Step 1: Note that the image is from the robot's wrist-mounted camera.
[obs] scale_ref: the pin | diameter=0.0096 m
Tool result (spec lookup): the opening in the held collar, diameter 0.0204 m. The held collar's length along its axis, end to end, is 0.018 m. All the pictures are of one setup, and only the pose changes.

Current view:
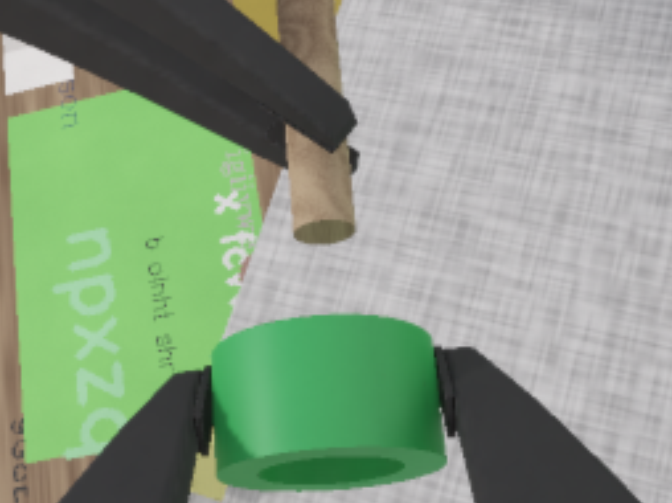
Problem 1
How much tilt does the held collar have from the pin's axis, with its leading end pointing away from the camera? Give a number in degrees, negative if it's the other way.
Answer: 0

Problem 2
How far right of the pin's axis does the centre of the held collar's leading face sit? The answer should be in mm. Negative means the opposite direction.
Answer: -1.9

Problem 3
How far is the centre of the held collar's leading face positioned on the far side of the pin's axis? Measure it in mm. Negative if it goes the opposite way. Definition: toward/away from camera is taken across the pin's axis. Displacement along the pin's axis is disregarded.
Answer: -0.5

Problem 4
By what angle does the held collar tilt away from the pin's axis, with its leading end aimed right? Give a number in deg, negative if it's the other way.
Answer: 0

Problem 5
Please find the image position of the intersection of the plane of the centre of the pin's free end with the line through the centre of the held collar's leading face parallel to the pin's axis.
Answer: [311, 232]

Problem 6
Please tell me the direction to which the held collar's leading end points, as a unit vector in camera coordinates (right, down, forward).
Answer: [-0.05, -0.93, 0.36]

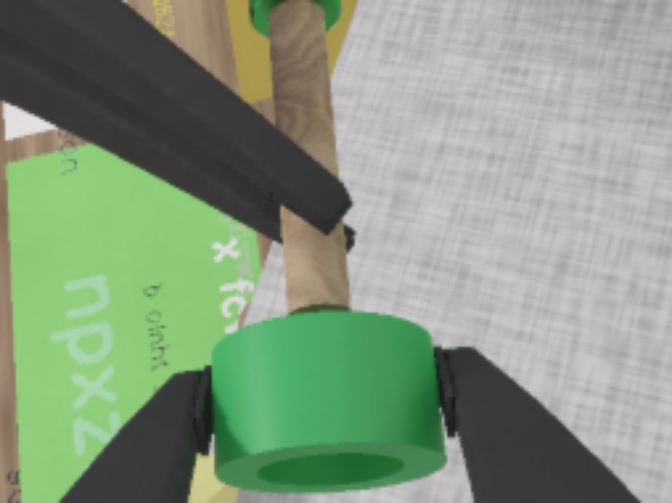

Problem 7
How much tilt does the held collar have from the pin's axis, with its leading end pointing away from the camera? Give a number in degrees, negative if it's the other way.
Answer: 0

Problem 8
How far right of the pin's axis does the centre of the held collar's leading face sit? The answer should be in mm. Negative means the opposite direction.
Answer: -0.2

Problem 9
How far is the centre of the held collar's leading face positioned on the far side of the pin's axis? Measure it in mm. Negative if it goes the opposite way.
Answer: -2.6

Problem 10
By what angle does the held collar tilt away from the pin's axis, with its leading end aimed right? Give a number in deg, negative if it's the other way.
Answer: 0

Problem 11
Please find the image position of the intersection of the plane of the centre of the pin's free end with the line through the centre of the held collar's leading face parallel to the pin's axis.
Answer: [317, 309]

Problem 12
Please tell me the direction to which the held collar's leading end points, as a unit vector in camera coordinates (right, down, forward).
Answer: [-0.04, -0.92, 0.39]

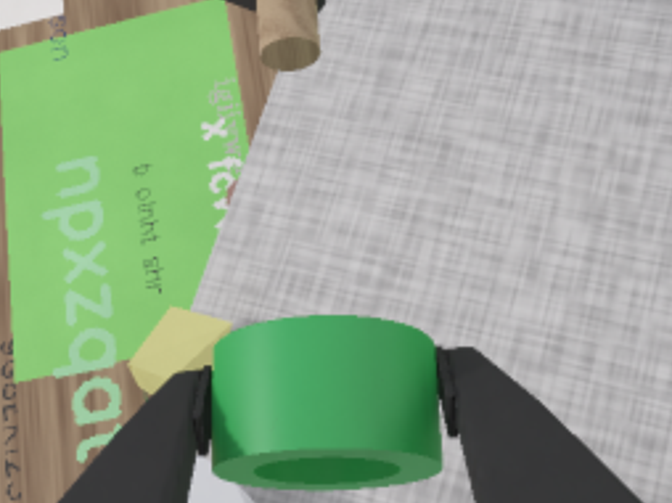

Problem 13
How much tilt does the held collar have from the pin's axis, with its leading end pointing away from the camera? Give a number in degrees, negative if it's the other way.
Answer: 0

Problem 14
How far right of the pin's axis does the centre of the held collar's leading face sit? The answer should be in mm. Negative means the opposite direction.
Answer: 1.4

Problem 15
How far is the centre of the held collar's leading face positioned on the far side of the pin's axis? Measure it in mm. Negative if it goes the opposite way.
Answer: 5.1

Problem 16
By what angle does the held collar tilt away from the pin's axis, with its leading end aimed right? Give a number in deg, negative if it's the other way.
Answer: 3

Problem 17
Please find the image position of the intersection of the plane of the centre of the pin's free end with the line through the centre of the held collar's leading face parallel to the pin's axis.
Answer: [300, 71]

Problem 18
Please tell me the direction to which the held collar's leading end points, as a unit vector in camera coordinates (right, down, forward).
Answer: [0.00, -0.93, 0.36]

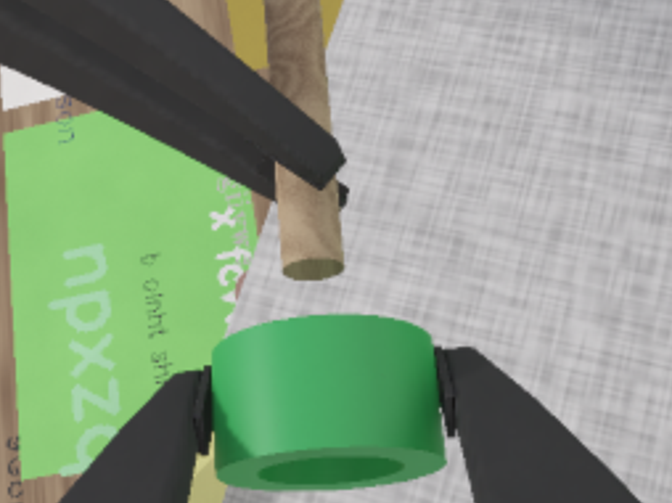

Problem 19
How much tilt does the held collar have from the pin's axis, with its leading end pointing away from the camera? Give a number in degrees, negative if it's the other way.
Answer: 0

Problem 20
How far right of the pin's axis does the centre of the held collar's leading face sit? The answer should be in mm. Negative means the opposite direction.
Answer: 0.2

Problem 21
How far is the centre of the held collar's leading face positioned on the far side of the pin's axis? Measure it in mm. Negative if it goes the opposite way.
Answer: -2.9

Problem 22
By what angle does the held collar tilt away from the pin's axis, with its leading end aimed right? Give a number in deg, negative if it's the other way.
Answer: 0

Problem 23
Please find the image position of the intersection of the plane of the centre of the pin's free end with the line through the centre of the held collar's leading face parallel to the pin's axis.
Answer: [314, 262]

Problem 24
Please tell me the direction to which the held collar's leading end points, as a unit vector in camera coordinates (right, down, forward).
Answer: [-0.04, -0.93, 0.37]

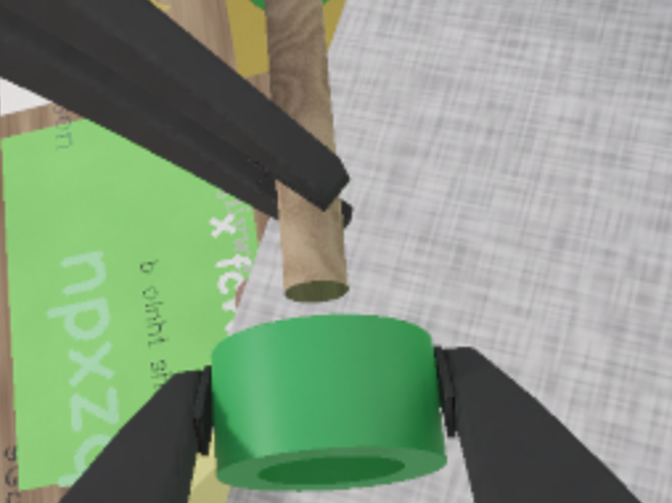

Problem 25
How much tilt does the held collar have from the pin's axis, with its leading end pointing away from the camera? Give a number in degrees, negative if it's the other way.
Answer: 0

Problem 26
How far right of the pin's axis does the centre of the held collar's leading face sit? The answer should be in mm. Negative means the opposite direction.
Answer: 0.0

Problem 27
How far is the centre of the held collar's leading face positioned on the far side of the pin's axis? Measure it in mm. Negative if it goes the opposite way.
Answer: 0.0

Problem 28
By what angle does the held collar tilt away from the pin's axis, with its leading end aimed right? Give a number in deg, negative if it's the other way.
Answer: 0

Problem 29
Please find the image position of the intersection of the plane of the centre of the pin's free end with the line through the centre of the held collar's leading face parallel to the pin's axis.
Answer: [316, 292]

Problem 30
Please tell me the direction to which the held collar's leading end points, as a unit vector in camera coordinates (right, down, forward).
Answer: [-0.05, -0.93, 0.36]

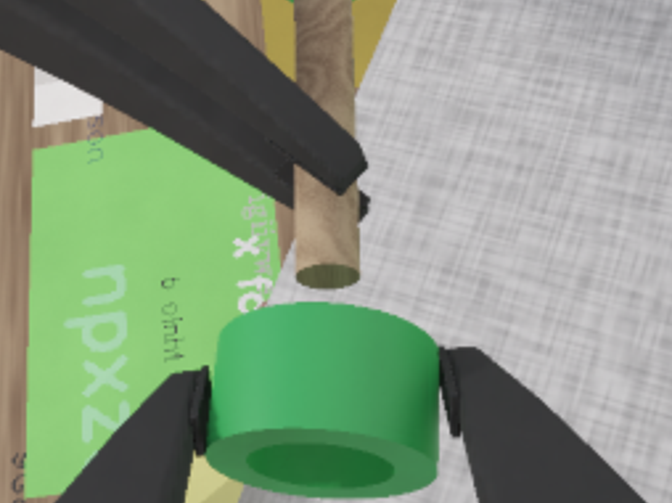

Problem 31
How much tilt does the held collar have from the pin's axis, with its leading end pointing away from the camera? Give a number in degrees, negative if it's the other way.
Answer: 3

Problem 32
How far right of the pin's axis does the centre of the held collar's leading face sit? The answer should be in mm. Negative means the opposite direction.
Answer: -0.2

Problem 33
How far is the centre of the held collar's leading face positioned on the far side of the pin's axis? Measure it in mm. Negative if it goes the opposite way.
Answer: 2.9

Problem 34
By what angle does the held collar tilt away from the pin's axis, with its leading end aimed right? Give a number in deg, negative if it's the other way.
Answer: 4

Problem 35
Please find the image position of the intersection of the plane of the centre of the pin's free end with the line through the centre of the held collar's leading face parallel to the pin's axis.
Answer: [326, 285]

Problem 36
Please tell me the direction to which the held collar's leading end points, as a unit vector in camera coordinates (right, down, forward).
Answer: [0.10, -0.89, 0.45]

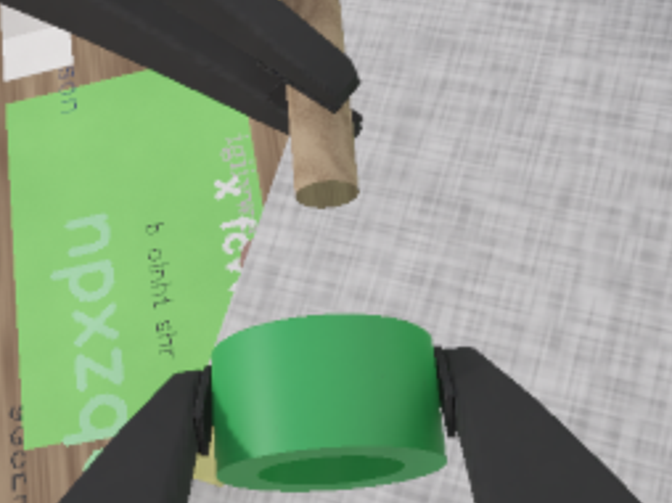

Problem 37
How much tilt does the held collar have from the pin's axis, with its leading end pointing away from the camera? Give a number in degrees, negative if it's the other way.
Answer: 0

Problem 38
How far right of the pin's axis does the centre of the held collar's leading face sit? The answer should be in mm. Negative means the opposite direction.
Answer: -2.8

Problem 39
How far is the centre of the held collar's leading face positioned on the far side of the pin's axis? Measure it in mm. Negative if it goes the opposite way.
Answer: 4.5

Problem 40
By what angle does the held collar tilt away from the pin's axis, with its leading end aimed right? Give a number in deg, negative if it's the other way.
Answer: 0

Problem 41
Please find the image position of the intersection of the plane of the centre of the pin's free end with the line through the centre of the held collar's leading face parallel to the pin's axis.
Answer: [309, 209]

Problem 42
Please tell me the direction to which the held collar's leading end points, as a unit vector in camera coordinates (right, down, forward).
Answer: [-0.05, -0.93, 0.37]

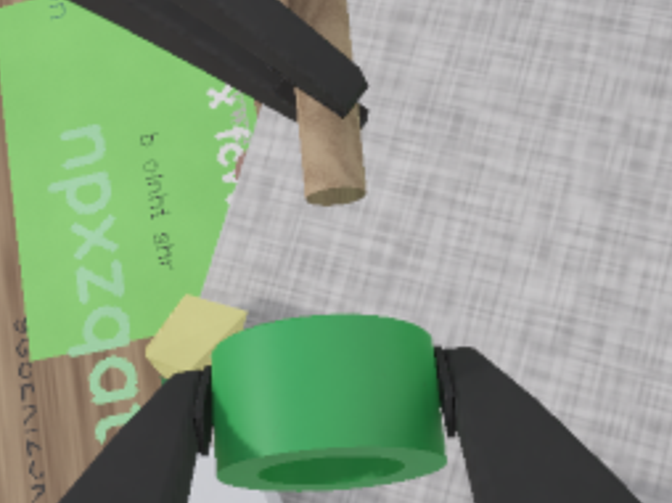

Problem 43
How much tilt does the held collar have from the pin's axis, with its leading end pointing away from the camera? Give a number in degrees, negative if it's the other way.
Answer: 8

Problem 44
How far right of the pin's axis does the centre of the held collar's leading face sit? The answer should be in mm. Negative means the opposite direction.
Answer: -4.3

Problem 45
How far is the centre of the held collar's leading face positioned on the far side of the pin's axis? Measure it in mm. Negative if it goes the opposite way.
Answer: -4.8

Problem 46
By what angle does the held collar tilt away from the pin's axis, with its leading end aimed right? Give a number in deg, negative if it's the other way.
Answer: 0

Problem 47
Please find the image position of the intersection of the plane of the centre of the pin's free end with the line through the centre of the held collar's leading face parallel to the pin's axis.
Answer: [306, 190]

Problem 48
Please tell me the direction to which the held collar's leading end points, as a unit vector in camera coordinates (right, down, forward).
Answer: [-0.05, -0.93, 0.36]
